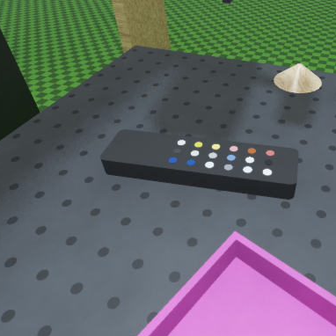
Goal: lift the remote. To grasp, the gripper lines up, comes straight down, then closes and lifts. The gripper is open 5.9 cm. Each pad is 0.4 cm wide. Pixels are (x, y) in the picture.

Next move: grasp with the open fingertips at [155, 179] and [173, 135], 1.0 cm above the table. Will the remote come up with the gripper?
Yes
